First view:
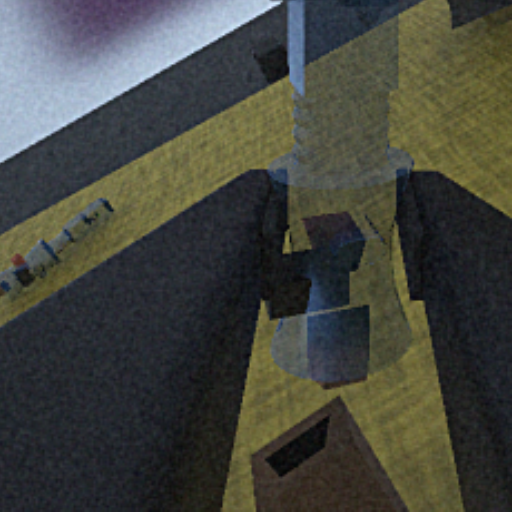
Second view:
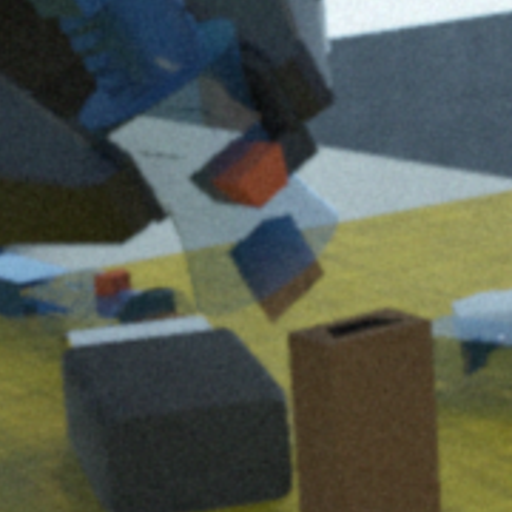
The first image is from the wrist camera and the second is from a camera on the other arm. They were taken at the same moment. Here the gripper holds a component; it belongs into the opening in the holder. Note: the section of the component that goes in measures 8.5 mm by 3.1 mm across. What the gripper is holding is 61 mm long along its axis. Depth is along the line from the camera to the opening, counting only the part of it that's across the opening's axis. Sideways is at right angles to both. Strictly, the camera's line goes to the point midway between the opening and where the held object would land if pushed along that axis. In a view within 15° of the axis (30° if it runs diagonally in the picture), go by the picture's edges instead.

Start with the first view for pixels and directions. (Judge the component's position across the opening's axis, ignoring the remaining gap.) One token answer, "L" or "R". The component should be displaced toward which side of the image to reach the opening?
L
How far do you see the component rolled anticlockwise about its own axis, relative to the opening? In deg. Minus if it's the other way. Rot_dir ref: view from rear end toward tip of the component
3
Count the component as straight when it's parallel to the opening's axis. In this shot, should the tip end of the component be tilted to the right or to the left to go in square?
It should be tilted to the right.
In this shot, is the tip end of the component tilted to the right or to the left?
It's tilted to the left.
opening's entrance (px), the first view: (300, 449)
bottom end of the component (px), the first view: (342, 377)
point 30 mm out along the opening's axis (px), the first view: (185, 265)
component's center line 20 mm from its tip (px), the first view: (342, 232)
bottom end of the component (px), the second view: (290, 298)
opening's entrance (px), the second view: (359, 325)
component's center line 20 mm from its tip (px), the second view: (201, 145)
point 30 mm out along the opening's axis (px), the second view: (343, 53)
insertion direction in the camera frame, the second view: [0.03, 0.96, 0.28]
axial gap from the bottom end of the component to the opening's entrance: 5.0 mm
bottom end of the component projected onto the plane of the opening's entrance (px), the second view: (293, 343)
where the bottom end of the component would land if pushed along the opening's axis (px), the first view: (359, 406)
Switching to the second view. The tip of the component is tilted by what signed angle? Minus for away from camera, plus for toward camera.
-15°
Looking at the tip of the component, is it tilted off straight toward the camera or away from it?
Away
